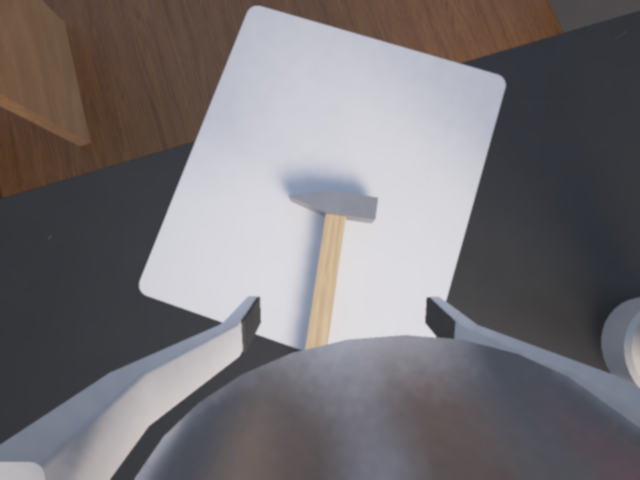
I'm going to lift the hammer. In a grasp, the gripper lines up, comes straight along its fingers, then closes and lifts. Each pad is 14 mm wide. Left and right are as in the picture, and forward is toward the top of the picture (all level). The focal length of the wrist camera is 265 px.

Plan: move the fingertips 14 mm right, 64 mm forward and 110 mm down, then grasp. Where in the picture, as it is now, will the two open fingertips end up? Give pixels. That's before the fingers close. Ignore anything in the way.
[304, 221] and [392, 221]

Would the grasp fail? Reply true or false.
false

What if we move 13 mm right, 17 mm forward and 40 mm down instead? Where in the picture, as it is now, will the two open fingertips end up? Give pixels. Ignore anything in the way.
[296, 273] and [421, 273]
